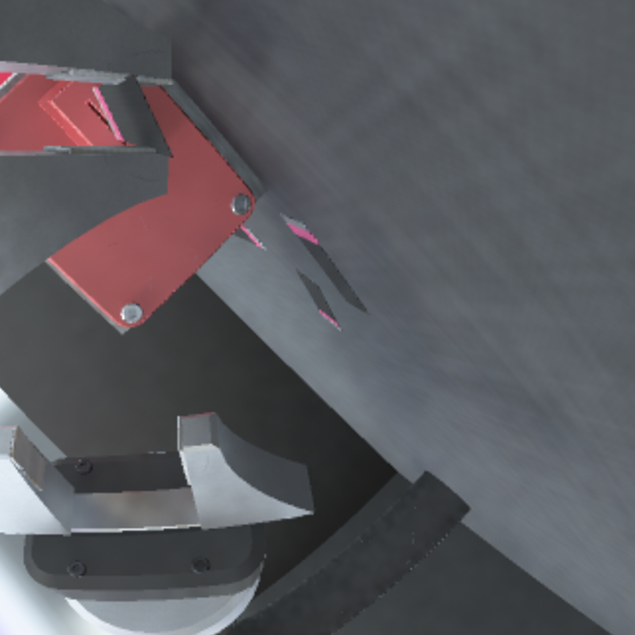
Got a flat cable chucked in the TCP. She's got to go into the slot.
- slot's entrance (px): [107, 122]
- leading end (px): [105, 113]
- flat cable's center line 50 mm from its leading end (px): [153, 116]
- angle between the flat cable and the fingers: 64°

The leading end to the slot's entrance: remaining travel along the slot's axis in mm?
Can't tell exactly from nearly end-on: about 0 to 12 mm. A side view would settle it.
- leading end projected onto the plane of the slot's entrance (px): [104, 113]

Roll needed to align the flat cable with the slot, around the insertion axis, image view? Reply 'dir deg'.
ccw 17

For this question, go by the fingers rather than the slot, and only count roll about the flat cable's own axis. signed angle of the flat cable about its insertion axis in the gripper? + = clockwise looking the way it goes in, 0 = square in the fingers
-28°

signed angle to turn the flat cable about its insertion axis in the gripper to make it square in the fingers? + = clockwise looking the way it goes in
+28°

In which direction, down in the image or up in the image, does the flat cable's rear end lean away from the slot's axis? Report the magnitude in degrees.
down, 1°

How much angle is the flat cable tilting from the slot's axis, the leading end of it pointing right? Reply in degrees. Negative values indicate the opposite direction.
+1

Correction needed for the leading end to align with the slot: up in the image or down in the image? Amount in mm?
down, 2.3 mm

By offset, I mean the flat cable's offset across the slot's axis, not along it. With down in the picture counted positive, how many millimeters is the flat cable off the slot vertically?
-2.3 mm
